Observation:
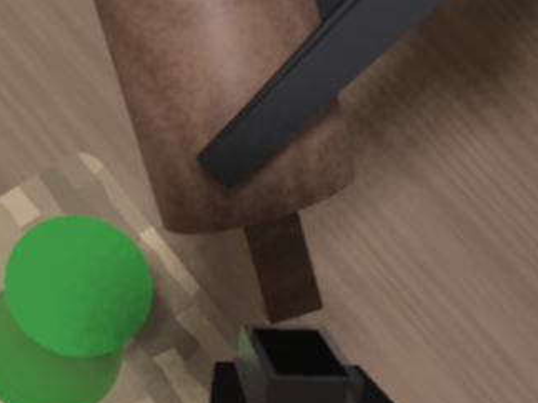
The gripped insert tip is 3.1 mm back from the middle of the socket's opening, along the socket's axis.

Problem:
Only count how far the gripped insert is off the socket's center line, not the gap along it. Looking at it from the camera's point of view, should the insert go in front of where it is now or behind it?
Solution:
front
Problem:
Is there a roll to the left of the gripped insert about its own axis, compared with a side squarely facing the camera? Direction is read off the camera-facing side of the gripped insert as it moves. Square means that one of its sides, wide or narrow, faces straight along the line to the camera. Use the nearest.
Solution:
no
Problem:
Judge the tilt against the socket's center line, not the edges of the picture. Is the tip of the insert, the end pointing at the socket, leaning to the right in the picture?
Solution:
Yes
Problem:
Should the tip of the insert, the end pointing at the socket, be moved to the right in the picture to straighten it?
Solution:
No
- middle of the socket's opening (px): [298, 350]
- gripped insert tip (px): [286, 304]
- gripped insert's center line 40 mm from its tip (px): [210, 29]
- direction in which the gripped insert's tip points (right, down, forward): [0.31, 0.91, 0.27]
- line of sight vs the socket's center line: 67°
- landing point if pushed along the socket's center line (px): [283, 323]
